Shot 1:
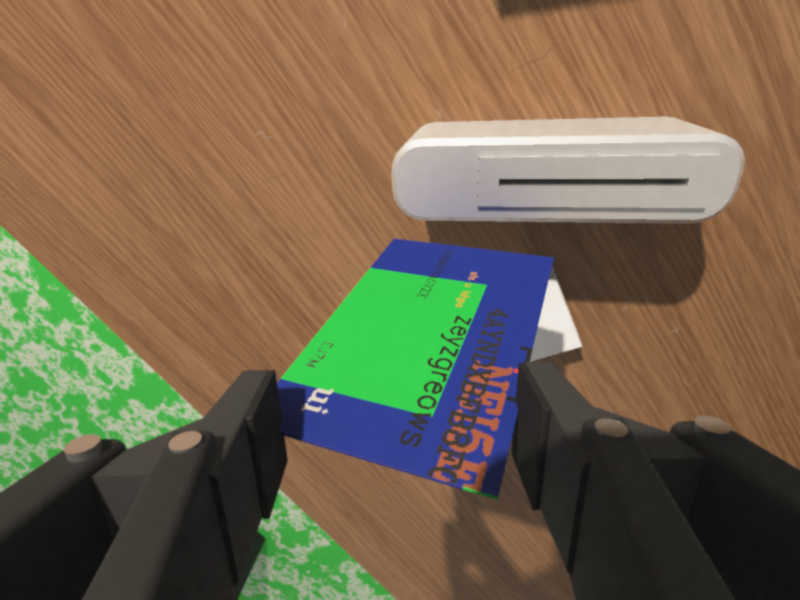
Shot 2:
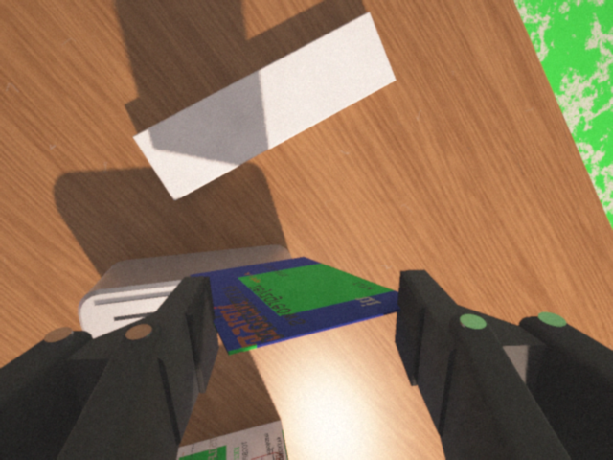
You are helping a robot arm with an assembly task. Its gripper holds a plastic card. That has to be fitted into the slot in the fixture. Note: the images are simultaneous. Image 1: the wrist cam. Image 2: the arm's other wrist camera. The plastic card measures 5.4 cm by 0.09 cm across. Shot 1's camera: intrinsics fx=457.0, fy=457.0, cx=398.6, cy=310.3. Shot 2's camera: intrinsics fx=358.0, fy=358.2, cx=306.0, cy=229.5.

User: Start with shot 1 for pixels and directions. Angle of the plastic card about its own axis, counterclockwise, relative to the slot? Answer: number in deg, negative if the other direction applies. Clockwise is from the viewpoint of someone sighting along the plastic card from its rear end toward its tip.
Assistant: 0
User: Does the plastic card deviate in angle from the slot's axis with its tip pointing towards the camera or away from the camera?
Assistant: Towards
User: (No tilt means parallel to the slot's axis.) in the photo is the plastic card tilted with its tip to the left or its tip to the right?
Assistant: right
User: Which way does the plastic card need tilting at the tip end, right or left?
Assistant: Left
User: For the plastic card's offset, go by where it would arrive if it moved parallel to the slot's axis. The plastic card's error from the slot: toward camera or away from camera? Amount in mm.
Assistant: Away from camera, 8 mm.
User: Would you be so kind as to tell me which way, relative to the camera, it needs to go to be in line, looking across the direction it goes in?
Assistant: Toward the camera
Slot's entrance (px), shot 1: [590, 182]
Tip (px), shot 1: [469, 248]
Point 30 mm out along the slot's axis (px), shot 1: [613, 211]
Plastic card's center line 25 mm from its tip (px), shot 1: [447, 288]
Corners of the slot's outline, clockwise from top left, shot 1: [499, 179], [688, 178], [686, 186], [499, 186]
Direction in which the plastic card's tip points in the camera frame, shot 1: [0.36, -0.57, 0.73]
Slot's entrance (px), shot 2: [176, 310]
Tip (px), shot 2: [250, 265]
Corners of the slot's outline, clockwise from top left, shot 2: [113, 316], [235, 301], [235, 305], [114, 321]
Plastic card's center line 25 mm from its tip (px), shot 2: [266, 276]
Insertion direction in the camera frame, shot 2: [-0.20, -0.24, 0.95]
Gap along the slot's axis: 6 mm
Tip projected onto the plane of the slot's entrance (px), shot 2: [249, 261]
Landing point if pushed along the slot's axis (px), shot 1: [469, 242]
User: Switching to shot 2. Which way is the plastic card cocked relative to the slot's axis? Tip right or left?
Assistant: Left
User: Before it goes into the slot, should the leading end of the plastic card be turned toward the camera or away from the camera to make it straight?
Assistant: toward
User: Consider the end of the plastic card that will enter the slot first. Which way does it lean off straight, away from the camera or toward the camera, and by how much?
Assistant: Away from the camera, 10°
